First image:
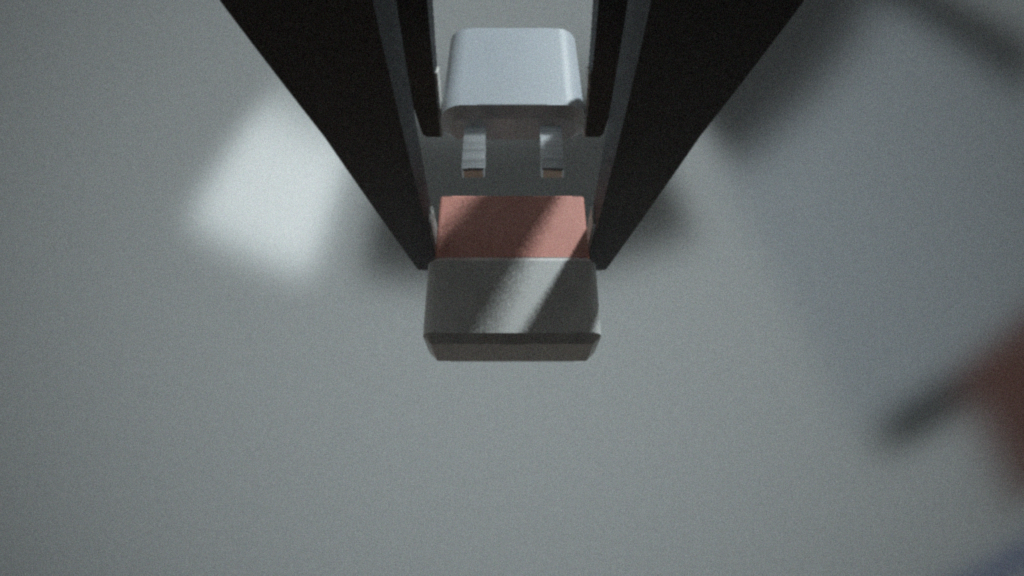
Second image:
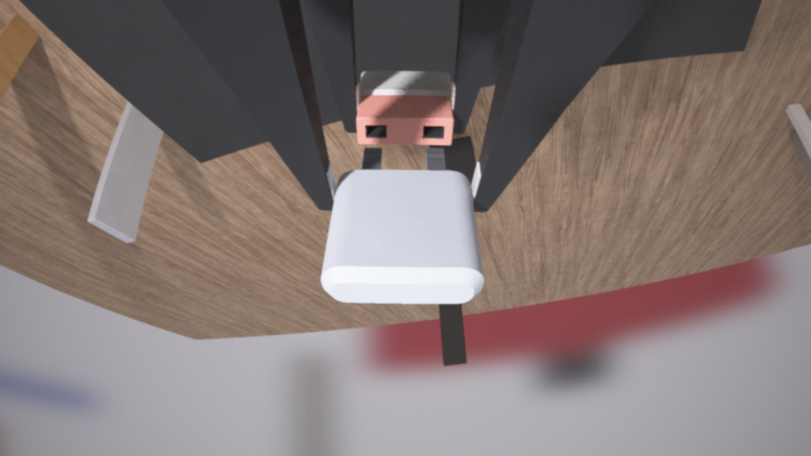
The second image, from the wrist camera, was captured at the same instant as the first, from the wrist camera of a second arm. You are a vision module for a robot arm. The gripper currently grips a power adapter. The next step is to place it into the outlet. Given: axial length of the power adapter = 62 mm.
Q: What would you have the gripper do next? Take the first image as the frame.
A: It's lined up and straight, so guide it straight in.
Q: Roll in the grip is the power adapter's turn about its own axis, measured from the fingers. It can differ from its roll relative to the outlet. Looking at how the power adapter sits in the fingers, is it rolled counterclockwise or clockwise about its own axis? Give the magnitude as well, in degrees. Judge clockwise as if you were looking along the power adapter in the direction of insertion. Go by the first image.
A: 0°
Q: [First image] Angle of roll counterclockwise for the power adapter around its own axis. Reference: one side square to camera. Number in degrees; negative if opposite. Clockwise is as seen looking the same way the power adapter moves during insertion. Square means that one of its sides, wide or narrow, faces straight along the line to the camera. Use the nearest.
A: 0
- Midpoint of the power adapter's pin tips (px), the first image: [512, 173]
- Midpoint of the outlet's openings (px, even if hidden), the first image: [511, 209]
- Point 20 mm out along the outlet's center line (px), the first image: [511, 152]
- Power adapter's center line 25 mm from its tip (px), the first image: [512, 111]
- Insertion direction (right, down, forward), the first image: [0.00, 0.89, -0.45]
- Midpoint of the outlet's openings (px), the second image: [404, 131]
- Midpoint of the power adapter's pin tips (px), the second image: [404, 151]
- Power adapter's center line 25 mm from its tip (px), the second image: [403, 197]
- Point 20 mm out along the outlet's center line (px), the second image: [404, 163]
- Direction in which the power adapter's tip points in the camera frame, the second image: [0.00, -0.72, 0.69]
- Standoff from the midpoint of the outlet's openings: 12.2 mm
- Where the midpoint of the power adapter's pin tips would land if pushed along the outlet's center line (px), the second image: [404, 132]
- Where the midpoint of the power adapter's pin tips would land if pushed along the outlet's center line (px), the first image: [512, 209]
